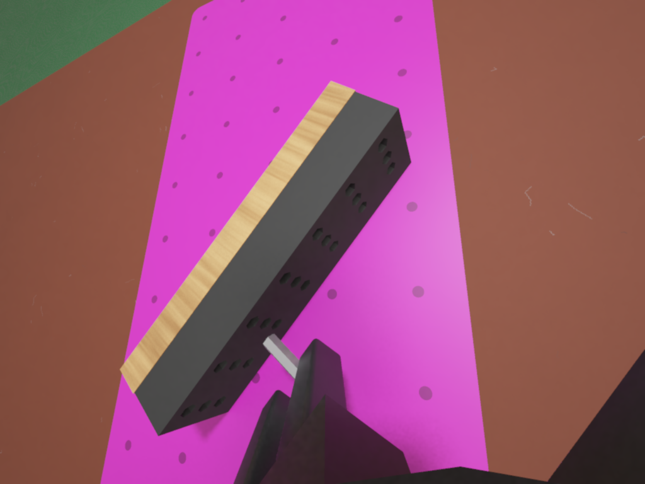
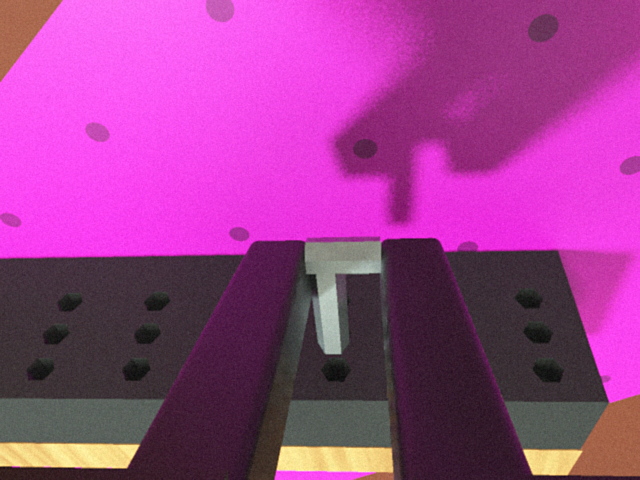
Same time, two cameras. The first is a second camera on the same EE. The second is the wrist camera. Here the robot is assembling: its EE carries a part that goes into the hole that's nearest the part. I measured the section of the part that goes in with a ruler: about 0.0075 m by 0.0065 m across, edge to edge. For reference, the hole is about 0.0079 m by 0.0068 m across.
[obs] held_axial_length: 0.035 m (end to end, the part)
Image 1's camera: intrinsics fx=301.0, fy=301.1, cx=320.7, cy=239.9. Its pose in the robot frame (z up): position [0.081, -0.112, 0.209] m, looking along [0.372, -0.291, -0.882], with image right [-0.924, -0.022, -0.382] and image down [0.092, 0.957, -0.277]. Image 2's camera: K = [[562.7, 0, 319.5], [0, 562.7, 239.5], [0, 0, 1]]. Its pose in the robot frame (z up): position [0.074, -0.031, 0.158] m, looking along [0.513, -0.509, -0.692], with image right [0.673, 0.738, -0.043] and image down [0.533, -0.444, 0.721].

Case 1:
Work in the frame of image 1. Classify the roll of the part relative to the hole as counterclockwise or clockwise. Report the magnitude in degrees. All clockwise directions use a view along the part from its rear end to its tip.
0 degrees
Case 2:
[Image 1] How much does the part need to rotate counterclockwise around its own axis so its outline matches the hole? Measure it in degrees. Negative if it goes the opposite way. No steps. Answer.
0
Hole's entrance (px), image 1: (252, 322)
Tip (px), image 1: (268, 339)
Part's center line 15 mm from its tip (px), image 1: (290, 362)
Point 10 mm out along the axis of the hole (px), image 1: (265, 336)
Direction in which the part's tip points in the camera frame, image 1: [-0.71, -0.52, 0.47]
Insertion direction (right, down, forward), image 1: [-0.71, -0.52, 0.47]
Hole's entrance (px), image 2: (336, 369)
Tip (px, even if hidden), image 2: (333, 343)
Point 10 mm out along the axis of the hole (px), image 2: (334, 348)
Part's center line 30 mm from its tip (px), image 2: (325, 259)
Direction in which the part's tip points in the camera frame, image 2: [0.07, 0.69, 0.72]
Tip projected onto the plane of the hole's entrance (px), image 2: (336, 369)
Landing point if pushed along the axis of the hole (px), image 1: (253, 322)
